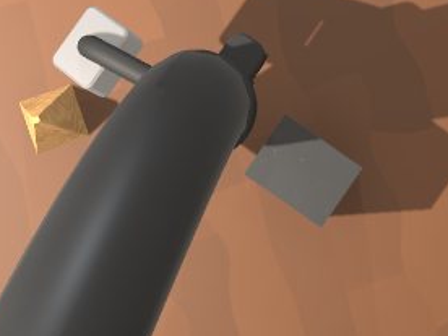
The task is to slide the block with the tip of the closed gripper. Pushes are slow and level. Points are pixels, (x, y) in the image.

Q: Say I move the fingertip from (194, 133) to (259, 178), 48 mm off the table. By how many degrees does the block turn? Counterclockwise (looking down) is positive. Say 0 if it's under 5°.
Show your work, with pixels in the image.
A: In the image, it goes mostly right.
The center of mass is at (302, 168).
The push's line passes below the center of mass.
Pushing right, below the center of mass, turns it counterclockwise.
Answer: 11
